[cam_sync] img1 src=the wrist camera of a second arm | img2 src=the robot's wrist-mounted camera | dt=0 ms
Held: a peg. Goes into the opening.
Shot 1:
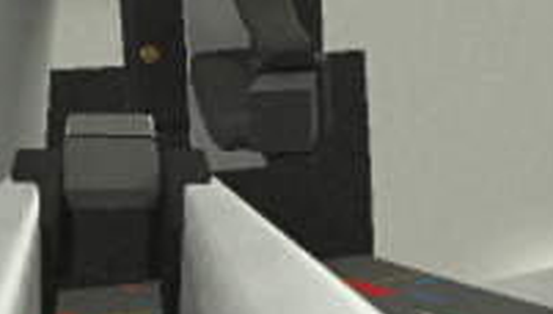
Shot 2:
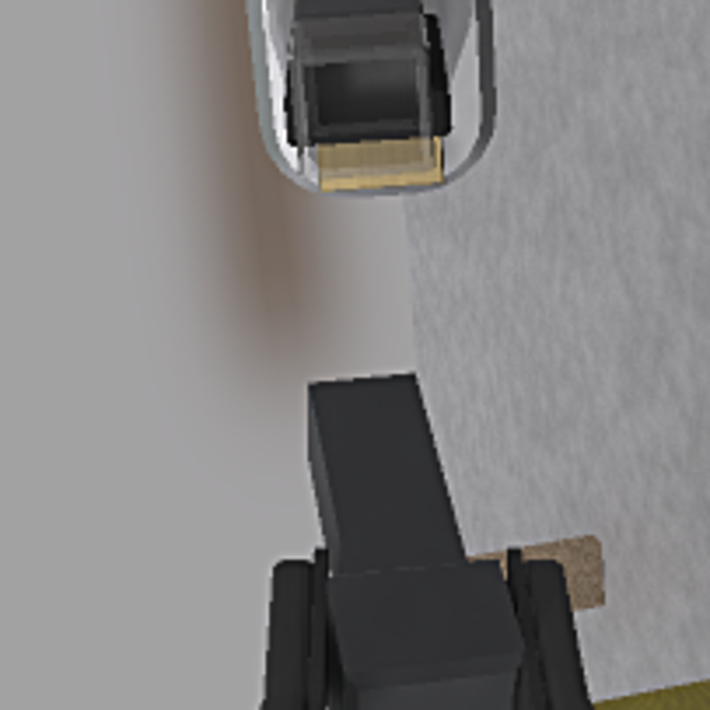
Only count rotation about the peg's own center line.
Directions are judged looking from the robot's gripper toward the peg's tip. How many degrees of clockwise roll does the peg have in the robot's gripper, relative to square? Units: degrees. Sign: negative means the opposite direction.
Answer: 1

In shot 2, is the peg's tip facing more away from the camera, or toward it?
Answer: away
